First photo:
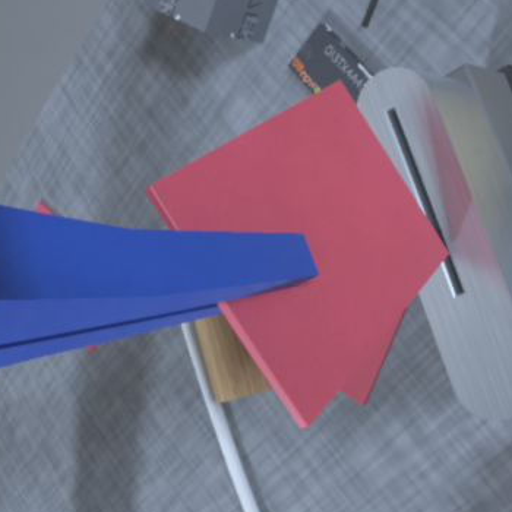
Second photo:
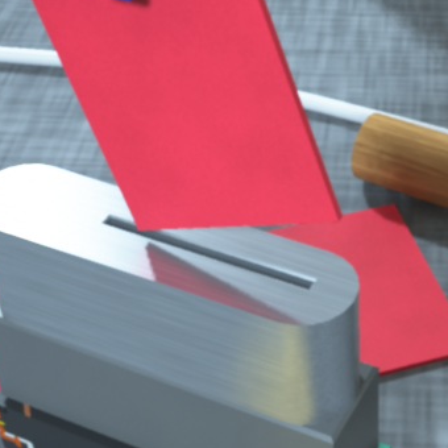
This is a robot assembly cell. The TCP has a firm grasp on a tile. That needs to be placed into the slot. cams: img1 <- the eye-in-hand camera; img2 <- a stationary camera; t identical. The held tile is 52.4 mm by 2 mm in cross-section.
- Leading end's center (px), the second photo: (236, 224)
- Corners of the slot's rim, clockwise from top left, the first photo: (385, 110), (393, 106), (463, 292), (454, 295)
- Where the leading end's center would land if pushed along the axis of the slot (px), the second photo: (239, 261)
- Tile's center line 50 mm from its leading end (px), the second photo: (148, 11)
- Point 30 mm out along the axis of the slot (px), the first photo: (365, 203)

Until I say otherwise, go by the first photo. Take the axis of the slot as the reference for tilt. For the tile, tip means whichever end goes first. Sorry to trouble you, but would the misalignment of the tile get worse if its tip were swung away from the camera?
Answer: Yes

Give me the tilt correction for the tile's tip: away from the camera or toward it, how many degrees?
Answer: Toward the camera, 5°
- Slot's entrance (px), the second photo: (205, 250)
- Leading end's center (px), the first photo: (392, 168)

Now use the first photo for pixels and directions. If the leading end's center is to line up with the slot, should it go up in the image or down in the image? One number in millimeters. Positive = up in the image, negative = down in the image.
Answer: -8.2
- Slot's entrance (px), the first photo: (423, 199)
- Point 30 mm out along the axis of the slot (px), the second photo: (192, 142)

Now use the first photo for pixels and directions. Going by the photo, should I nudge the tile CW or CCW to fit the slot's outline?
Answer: Nudge it 2° CW.

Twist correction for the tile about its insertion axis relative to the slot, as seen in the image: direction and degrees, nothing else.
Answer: clockwise 2°

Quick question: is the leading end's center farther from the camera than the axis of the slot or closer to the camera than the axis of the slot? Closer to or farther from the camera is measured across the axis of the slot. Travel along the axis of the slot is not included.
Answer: Farther

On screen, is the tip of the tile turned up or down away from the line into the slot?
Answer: up

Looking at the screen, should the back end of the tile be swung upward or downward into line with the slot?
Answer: upward
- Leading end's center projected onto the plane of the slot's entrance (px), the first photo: (412, 168)
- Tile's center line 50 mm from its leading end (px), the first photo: (299, 248)

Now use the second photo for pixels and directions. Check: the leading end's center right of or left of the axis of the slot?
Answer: Right

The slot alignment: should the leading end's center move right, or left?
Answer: Left

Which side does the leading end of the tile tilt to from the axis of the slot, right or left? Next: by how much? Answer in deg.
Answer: Right, 15°

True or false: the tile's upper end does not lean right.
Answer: true
